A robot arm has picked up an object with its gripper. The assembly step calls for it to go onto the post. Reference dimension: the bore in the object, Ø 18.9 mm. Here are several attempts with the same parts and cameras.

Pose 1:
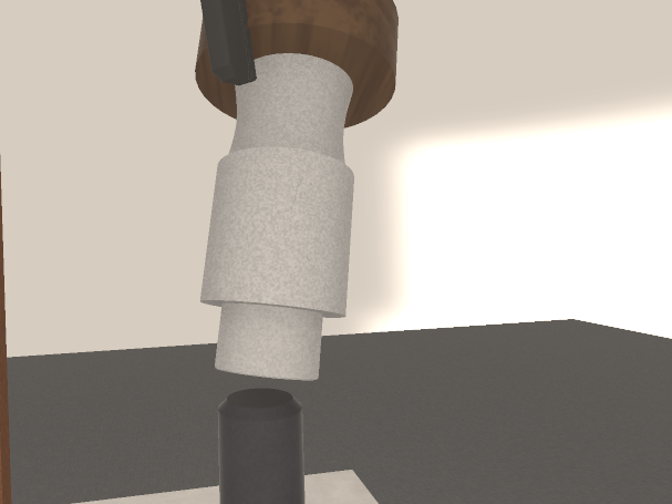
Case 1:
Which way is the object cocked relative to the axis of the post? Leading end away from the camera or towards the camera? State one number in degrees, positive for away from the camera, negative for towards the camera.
-10

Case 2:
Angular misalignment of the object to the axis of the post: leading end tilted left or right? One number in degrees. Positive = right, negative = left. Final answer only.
-7
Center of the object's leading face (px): (266, 373)

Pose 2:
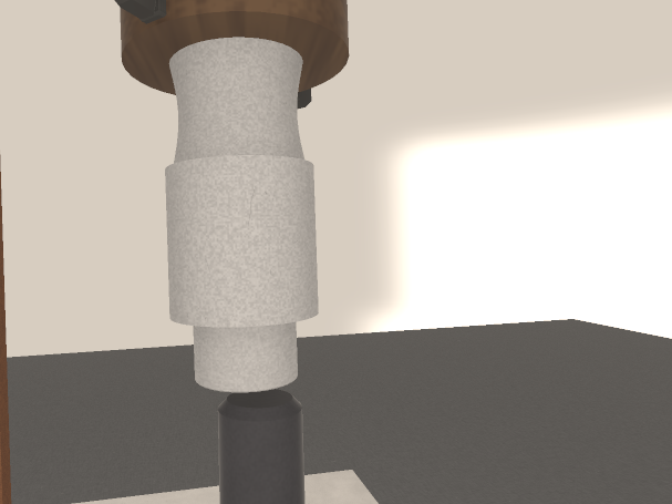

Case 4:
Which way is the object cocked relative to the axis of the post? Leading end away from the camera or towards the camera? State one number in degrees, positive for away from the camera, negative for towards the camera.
+2

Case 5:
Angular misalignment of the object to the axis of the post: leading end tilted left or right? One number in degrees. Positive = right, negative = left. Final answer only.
0
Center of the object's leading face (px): (246, 376)

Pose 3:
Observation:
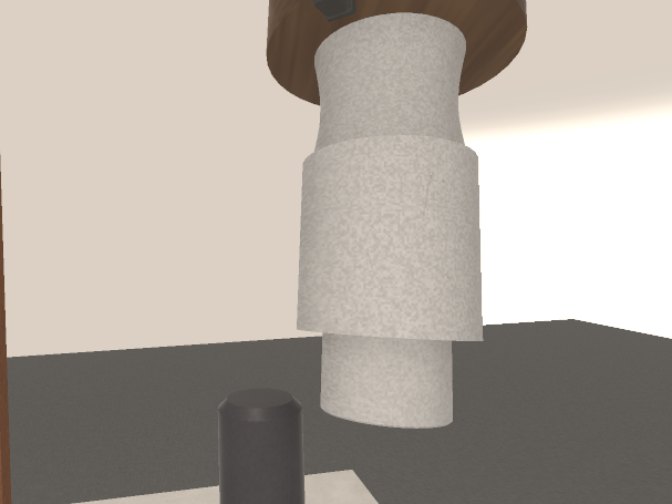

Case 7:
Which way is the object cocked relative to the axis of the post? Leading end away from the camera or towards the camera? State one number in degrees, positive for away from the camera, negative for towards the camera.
-7

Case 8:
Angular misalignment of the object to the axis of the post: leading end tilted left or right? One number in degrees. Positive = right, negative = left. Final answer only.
-4
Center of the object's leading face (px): (384, 412)

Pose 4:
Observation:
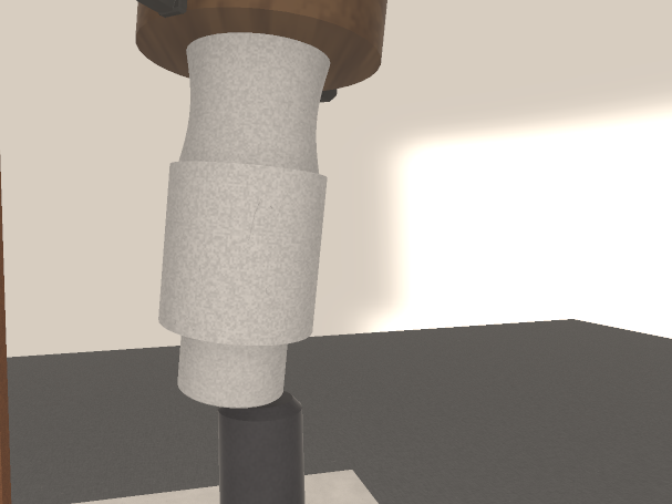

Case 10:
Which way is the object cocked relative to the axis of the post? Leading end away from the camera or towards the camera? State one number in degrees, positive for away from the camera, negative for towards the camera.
+6

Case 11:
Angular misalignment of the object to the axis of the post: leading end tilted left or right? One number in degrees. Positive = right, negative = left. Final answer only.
-6
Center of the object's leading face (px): (230, 385)

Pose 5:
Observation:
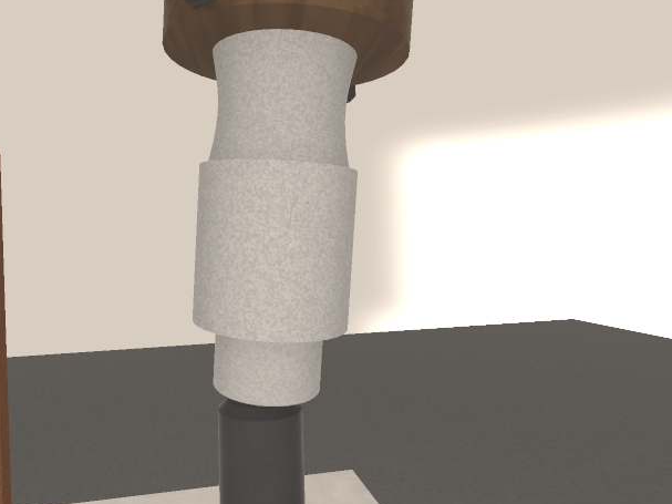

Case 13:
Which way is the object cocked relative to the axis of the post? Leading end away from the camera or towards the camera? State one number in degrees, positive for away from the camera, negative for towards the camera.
+6

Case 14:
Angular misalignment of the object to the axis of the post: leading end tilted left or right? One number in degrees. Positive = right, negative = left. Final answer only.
-4
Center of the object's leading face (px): (266, 384)

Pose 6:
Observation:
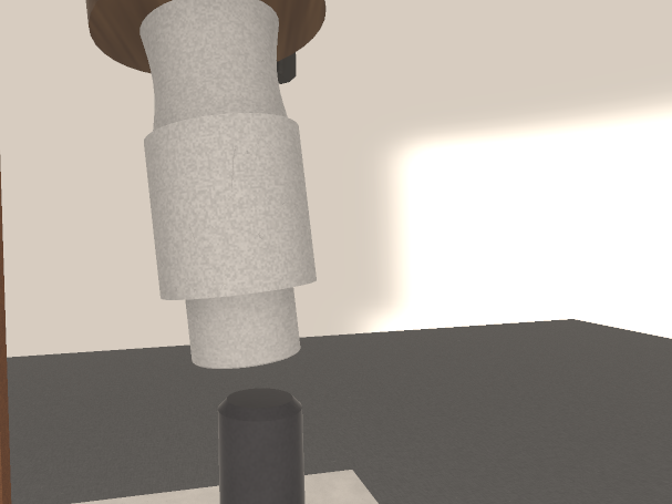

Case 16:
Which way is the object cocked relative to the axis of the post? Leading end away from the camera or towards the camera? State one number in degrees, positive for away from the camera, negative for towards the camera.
+1

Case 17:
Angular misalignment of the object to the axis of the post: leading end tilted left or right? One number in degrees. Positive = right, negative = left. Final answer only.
+5
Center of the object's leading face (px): (246, 354)

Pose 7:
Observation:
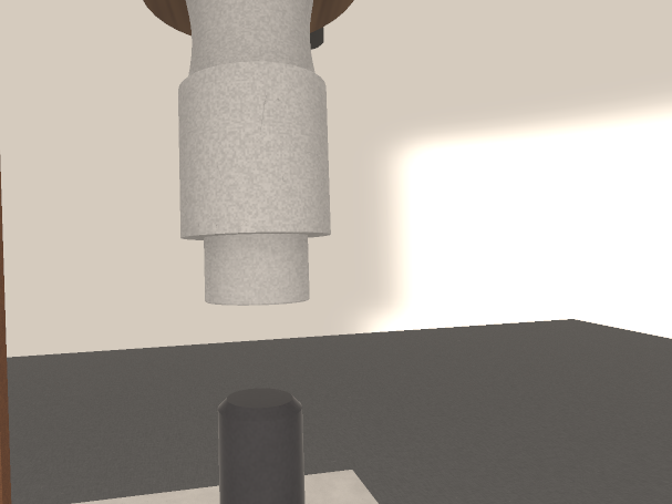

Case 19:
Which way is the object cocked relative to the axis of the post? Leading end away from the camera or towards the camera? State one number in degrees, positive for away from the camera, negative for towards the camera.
0

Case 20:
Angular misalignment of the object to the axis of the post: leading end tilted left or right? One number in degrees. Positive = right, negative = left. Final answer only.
0
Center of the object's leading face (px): (257, 300)

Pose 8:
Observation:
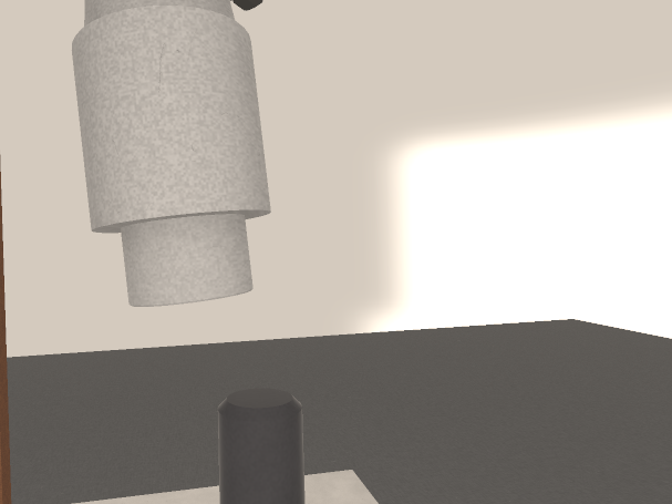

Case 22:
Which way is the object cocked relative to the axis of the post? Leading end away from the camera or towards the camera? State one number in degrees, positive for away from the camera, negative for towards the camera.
+1

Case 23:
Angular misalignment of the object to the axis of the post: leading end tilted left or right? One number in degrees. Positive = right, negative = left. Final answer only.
+5
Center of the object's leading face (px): (192, 296)
